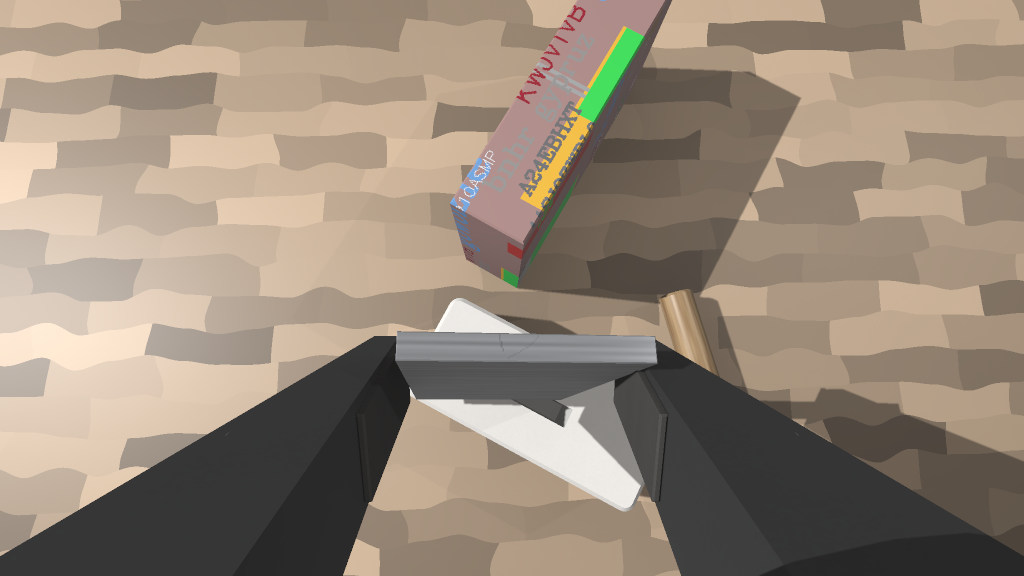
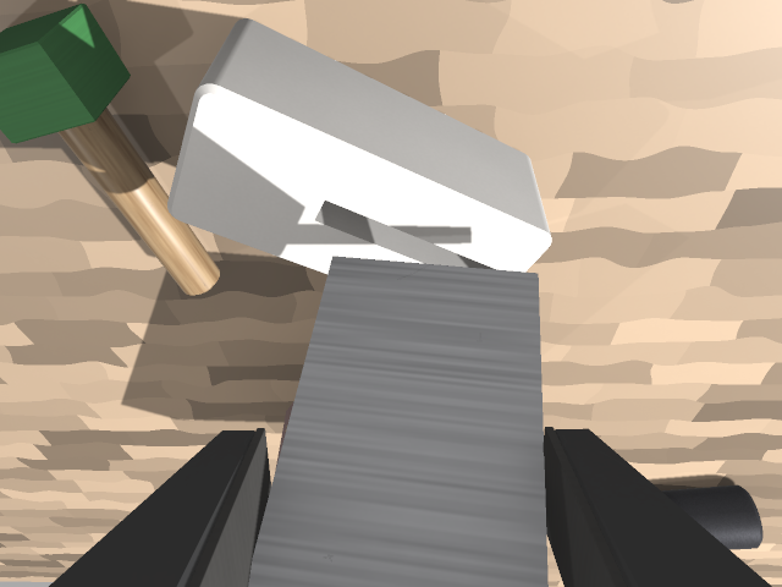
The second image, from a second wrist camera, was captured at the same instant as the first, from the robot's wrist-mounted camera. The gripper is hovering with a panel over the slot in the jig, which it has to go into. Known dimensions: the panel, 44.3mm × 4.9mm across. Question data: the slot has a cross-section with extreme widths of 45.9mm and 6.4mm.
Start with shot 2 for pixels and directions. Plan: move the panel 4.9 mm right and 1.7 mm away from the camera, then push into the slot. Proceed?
Not yet. That move goes the wrong way. Tilt the panel's rear end 7° right and 6° towards the camera, pivoting on its tip. Turn it 28° clockwise, as seen from its rear end. Shift the panel 4.9 mm left and 1.7 mm away from the camera. Then slide it straight in.
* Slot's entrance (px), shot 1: (505, 385)
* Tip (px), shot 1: (490, 391)
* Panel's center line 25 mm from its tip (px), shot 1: (498, 382)
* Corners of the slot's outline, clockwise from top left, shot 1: (449, 343), (572, 409), (564, 427), (439, 360)
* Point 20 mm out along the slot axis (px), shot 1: (506, 385)
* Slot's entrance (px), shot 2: (411, 246)
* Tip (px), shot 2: (433, 271)
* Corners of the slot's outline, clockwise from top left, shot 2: (324, 200), (500, 271), (485, 287), (314, 220)
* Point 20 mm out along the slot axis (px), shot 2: (410, 310)
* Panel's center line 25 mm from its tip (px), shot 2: (421, 371)
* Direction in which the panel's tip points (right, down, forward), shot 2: [0.14, -0.79, 0.60]
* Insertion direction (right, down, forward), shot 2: [0.03, -0.72, 0.69]
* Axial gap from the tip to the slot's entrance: 10.1 mm
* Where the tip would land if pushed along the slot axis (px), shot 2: (432, 240)
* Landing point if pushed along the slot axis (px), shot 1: (490, 391)

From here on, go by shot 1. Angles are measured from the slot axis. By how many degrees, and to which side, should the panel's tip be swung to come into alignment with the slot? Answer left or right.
6 degrees, right
